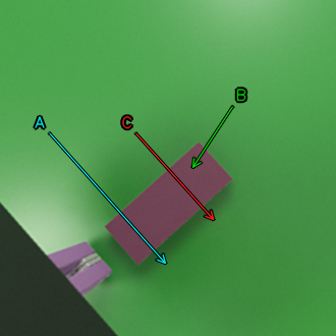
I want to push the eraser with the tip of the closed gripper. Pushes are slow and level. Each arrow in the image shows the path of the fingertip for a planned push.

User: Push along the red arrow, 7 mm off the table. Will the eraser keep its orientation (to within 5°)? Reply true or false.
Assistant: false
